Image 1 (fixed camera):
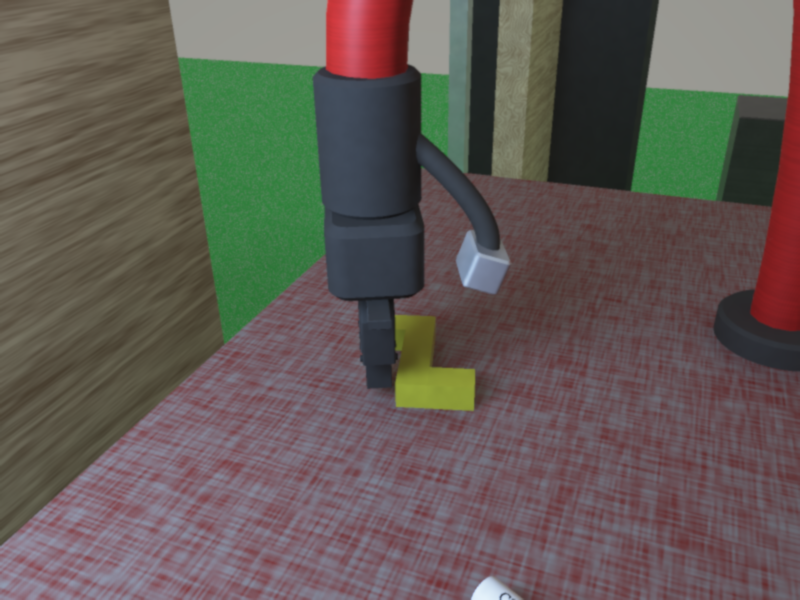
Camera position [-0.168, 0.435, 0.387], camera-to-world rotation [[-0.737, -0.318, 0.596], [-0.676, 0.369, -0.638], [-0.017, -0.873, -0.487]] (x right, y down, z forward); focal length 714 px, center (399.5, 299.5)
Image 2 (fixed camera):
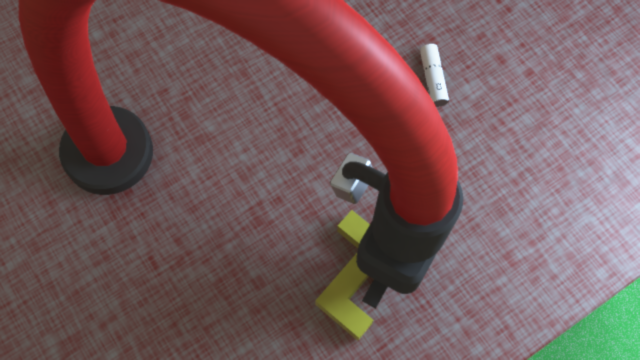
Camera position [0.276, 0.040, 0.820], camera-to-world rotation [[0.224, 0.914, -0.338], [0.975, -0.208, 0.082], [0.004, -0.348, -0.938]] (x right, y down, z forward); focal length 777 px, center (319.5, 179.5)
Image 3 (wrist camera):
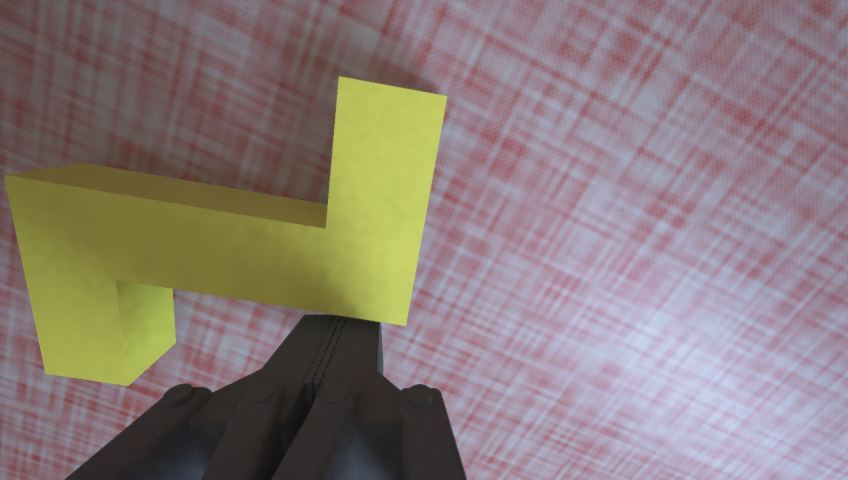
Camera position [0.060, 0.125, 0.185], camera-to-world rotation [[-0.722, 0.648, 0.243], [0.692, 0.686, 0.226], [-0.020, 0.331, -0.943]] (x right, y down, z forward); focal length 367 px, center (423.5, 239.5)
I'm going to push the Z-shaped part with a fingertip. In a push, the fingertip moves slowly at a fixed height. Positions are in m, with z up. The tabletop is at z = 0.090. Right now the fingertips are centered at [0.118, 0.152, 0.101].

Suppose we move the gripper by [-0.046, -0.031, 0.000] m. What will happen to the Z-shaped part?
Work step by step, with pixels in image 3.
The push goes from [344, 342] to [380, 134].
In image 3, it goes mostly up.
The center of mass is at [238, 241].
The push's line passes right of the center of mass.
Pushing up, right of the center of mass, turns it counterclockwise.
Answer: It slides, and turns counterclockwise by about 45° (seen from above).
